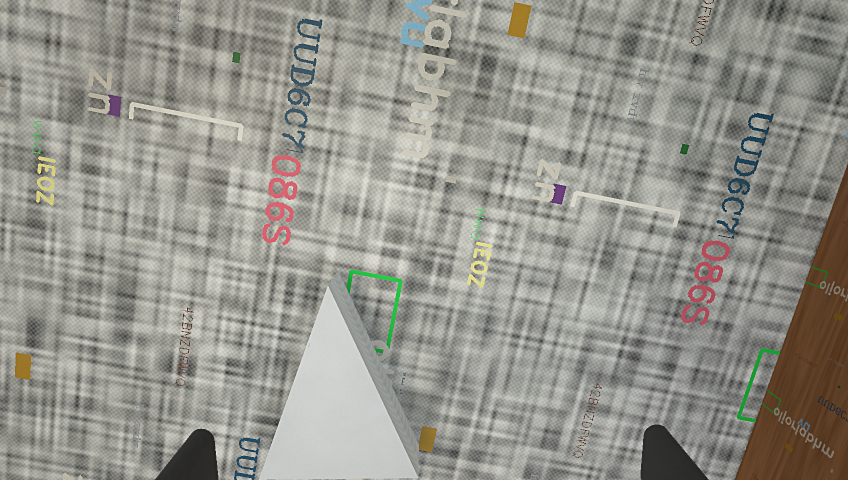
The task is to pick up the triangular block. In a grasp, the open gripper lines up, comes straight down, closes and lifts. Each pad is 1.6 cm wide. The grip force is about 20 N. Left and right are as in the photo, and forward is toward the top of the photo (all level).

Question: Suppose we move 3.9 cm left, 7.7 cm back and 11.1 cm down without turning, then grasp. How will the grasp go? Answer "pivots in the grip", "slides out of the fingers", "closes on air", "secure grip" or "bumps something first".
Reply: secure grip

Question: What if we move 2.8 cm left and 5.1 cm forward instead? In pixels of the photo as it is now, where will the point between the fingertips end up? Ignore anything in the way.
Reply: (304, 247)

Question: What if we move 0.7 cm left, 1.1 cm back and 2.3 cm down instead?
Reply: (404, 439)

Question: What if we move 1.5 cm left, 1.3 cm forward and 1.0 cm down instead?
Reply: (369, 383)

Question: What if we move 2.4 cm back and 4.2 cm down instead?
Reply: (427, 441)

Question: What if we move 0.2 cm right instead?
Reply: (437, 453)

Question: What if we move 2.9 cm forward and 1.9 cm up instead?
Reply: (429, 378)
